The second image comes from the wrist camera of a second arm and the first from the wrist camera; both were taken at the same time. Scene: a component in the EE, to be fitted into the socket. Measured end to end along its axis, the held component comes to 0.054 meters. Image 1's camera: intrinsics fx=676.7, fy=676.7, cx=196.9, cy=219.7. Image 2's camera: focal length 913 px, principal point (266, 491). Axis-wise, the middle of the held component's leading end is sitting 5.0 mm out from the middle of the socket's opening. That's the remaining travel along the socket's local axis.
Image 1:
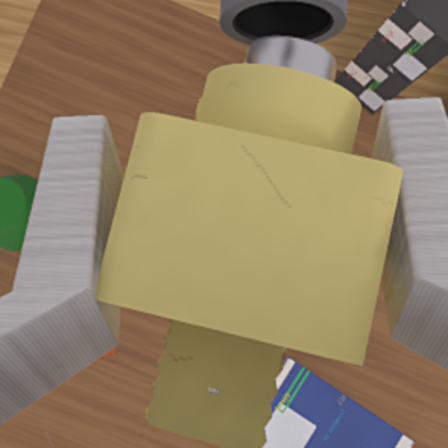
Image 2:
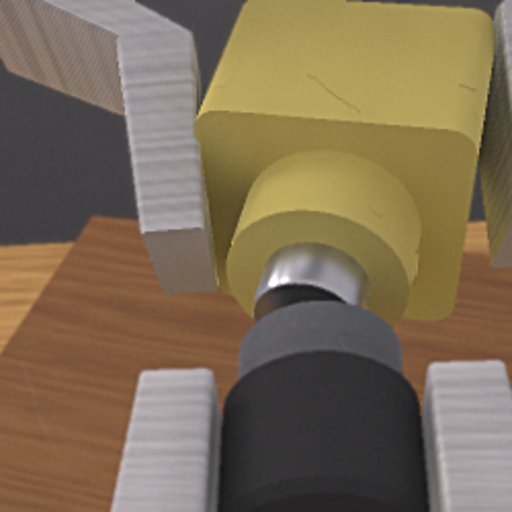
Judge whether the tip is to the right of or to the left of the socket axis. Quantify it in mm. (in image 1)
right, 2 mm

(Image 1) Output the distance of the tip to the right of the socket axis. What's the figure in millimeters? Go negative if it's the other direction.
2

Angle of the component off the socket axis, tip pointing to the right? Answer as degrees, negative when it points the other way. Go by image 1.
12

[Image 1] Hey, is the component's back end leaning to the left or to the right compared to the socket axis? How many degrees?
left, 12 degrees

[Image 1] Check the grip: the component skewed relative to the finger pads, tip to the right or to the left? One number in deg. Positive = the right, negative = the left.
15

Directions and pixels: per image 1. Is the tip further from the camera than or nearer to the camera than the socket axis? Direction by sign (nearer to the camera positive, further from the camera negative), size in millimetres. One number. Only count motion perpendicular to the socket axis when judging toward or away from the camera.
0

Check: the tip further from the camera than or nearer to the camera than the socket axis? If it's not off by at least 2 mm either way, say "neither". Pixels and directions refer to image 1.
neither

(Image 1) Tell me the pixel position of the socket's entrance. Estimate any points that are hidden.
(282, 23)

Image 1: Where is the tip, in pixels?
(292, 55)

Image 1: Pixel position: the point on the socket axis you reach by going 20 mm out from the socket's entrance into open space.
(280, 158)

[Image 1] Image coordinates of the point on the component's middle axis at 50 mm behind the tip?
(210, 404)

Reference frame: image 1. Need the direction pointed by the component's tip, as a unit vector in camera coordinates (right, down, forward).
[0.24, -0.96, 0.12]

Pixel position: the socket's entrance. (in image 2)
(319, 358)

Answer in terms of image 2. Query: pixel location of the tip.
(306, 322)

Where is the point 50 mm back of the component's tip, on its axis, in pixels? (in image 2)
(374, 64)

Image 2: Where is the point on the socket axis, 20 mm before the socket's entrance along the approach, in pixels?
(317, 235)

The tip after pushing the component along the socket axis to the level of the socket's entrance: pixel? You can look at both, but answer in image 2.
(306, 355)

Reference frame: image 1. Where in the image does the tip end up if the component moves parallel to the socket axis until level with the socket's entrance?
(293, 22)
